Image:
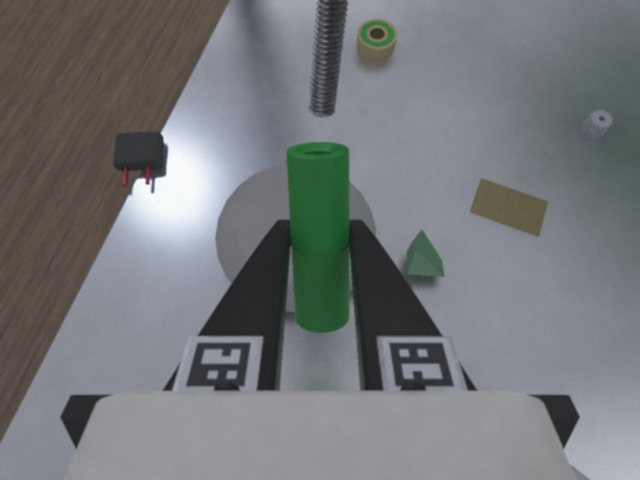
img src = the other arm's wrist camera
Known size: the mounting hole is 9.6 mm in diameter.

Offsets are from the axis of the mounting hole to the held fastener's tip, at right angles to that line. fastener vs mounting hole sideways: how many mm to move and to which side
1.4 mm, left
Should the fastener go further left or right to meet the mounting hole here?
left
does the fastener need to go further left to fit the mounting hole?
yes
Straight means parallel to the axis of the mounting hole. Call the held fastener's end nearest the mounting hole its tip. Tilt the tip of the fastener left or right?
Right
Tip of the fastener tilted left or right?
Left
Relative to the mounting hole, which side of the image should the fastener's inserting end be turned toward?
Right
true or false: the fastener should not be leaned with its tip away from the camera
true
